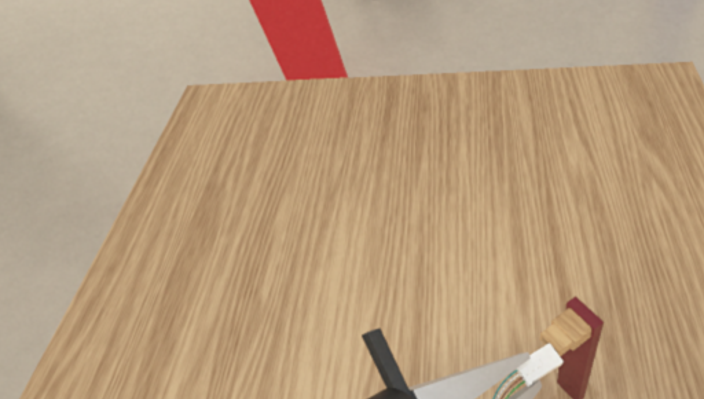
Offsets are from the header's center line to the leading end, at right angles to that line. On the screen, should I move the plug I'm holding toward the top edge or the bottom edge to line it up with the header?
top
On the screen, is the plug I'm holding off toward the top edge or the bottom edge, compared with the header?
bottom
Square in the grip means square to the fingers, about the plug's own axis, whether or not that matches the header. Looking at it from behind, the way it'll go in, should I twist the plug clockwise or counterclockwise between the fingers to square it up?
clockwise
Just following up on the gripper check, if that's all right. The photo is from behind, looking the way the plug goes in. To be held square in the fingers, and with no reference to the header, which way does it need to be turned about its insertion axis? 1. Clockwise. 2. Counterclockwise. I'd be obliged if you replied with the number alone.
1
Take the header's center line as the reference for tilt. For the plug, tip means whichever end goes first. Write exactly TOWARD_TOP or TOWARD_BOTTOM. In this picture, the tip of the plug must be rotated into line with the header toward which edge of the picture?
TOWARD_TOP
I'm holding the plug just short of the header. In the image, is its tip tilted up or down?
Down
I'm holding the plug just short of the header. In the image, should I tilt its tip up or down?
Up
